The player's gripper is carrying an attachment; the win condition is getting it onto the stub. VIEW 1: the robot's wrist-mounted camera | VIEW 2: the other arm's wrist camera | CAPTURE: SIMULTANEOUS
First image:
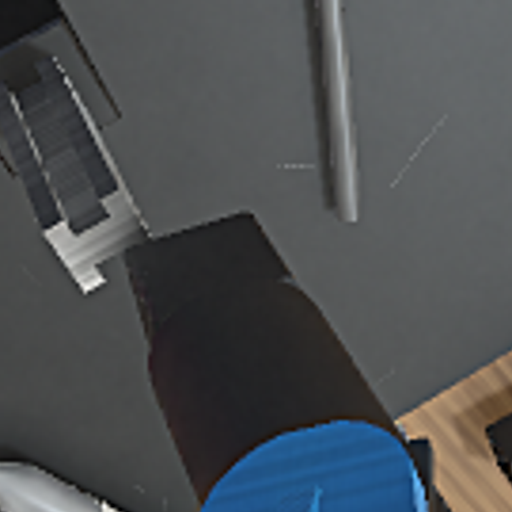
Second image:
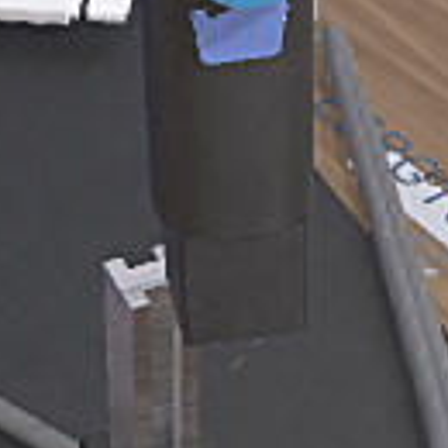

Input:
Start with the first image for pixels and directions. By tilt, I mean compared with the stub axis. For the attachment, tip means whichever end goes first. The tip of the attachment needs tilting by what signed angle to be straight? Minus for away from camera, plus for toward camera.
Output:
+5.7°

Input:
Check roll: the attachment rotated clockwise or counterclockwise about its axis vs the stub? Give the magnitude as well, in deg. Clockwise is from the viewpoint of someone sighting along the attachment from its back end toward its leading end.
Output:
Clockwise, 14.5°

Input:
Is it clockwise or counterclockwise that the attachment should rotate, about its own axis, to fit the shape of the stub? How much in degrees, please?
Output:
Counterclockwise, 14.5°

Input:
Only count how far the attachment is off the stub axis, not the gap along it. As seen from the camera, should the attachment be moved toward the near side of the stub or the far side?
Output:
near

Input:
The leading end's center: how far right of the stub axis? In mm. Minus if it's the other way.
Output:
8.3
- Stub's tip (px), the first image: (102, 241)
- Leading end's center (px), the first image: (201, 285)
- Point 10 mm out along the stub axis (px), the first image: (122, 285)
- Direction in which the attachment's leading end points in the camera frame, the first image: [-0.38, -0.47, 0.80]
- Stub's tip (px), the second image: (151, 275)
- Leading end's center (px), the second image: (234, 302)
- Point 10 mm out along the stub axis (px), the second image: (150, 222)
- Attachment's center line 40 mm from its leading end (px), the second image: (226, 50)
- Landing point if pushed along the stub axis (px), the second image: (234, 312)
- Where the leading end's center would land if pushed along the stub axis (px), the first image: (197, 277)
